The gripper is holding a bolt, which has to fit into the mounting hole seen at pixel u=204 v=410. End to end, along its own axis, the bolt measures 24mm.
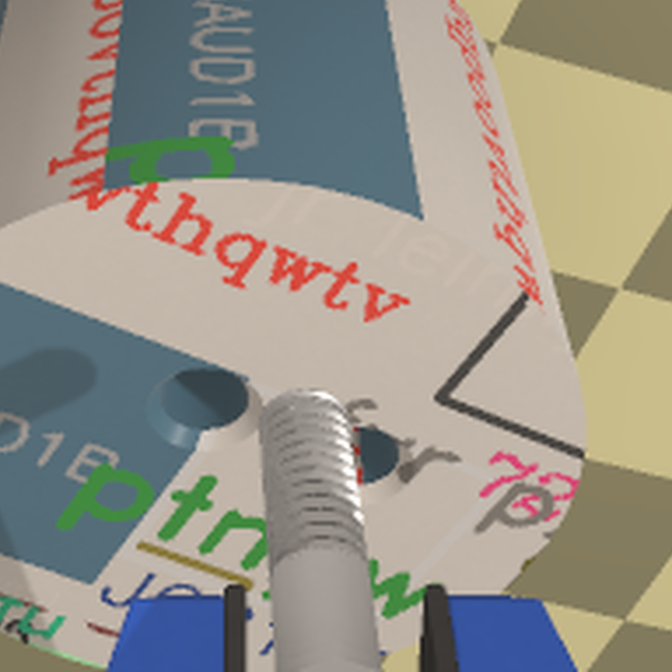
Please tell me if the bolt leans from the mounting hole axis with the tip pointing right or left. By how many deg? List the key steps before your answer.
Tip at (303, 418)
10 mm back along its center line: (317, 557)
If it were straight, that would be at (311, 559)
The difference has a component of 5.8 px right
At about 17.08 px/mm, that's 5.8 / 17.08 = 0.3 mm
Its rear end leans asin(0.3 / 10) = 2° that way, so its tip points left
Answer: Left, 2°
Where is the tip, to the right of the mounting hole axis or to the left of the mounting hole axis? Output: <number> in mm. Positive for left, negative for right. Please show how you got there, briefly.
Tip at (303, 418), mounting hole at (204, 410)
Gap along the axis ≈ 13.7 mm
Pushed straight in, it lands at (294, 264)
Its miss has a component of 92.3 px right
Scale that way ≈ 13.26 px/mm
Offset = 92.3 / 13.26 = 7.0 mm
Answer: -7.0
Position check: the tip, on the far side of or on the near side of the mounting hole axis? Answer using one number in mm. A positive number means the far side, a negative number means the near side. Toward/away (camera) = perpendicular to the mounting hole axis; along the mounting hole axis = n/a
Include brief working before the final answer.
Tip at (303, 418), mounting hole at (204, 410)
Gap along the axis ≈ 13.7 mm
Pushed straight in, it lands at (294, 264)
Its miss has a component of 144.6 px to the near side
Scale that way ≈ 9.57 px/mm
Offset = 144.6 / 9.57 = 15.1 mm
Answer: -15.1
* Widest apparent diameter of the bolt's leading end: 89 px
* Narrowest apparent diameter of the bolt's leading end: 62 px
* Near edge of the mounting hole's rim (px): (203, 378)
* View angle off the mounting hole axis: 49°
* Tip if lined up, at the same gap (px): (202, 571)
